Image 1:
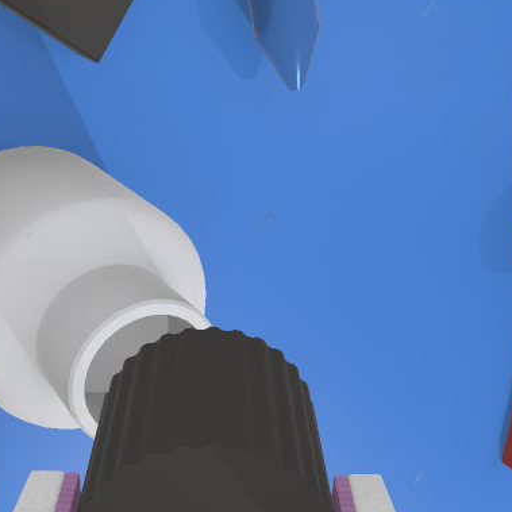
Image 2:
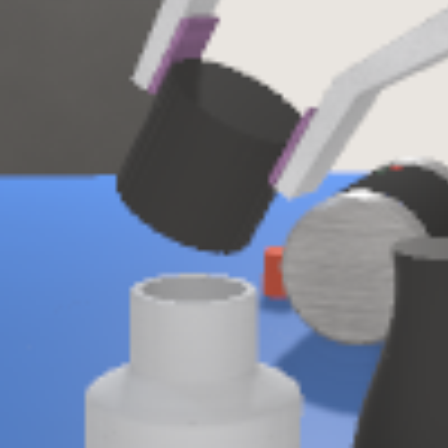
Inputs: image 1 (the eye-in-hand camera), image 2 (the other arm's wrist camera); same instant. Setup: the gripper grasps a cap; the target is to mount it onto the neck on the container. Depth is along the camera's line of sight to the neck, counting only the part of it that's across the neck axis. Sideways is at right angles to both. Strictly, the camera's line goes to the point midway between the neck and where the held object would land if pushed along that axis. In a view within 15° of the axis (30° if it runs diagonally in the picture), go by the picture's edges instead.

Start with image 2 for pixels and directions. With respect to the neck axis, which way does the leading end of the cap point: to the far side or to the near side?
Far side

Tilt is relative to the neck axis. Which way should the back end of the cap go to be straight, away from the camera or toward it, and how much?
Away from the camera, 17 degrees.

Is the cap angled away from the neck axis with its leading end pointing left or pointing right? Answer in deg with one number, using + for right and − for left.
-24

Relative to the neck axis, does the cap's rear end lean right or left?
Right
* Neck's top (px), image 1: (148, 376)
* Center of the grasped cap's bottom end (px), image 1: (208, 420)
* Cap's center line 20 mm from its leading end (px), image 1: (206, 502)
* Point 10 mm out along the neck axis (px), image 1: (173, 403)
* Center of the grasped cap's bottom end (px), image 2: (184, 209)
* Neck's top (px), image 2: (194, 288)
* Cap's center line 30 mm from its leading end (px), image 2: (240, 101)
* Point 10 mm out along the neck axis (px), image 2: (194, 246)
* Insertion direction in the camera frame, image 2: [-0.03, 0.97, 0.24]
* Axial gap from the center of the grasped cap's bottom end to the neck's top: 18.8 mm
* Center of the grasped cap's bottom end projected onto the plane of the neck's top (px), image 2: (184, 288)
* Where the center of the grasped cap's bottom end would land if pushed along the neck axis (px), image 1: (158, 368)

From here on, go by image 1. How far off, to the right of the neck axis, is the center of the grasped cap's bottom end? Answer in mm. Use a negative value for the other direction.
2.2
